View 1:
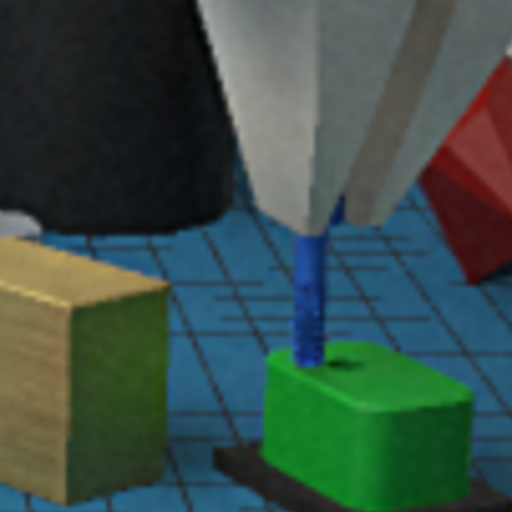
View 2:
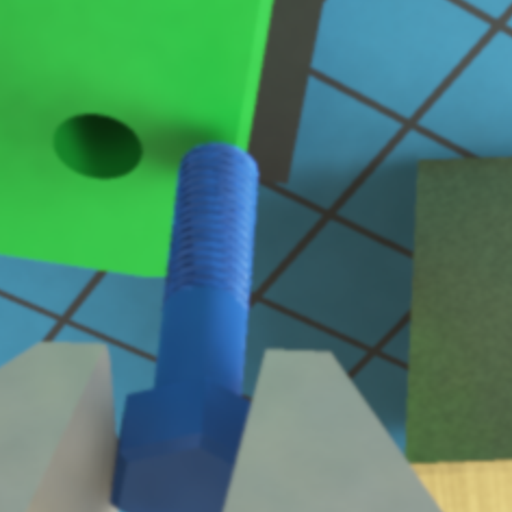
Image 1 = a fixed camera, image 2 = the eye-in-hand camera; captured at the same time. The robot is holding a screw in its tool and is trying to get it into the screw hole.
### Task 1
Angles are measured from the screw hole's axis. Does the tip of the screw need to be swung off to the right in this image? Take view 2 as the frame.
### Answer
Yes.
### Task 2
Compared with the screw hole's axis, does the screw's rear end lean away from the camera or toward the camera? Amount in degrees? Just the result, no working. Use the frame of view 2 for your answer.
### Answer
toward, 2°
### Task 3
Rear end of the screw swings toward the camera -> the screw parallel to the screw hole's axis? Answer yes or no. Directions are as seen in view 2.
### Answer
no
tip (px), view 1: (307, 361)
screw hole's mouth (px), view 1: (345, 364)
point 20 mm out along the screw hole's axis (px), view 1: (351, 257)
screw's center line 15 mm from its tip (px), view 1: (310, 281)
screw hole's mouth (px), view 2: (97, 146)
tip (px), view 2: (218, 170)
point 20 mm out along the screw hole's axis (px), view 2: (54, 341)
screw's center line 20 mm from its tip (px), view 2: (200, 363)
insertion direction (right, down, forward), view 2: [-0.04, -0.72, 0.69]
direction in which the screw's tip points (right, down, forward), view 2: [-0.08, -0.70, 0.71]
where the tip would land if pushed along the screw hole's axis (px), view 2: (221, 151)
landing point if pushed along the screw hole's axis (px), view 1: (307, 372)
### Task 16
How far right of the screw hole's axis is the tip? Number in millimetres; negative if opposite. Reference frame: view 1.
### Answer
-6.8
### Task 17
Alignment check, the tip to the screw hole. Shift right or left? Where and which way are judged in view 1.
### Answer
right
